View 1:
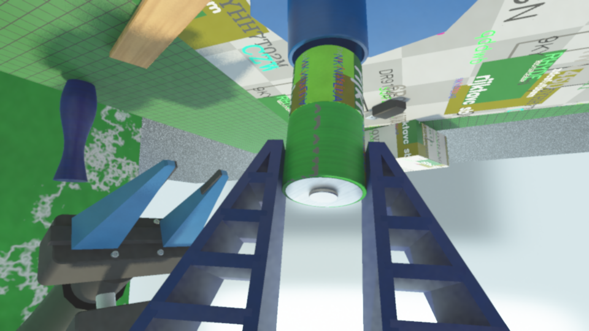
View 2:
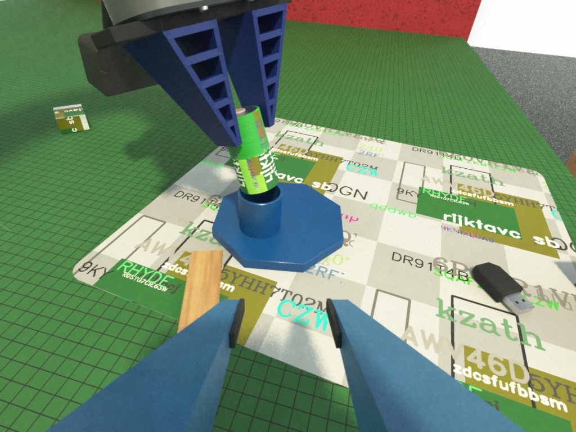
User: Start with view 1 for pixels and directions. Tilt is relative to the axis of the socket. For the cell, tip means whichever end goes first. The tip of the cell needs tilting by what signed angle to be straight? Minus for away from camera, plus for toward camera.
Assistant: +17.8°
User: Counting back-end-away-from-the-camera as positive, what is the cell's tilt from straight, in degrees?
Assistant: -17.8 degrees
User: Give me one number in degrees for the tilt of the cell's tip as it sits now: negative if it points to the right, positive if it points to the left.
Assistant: -2.6°
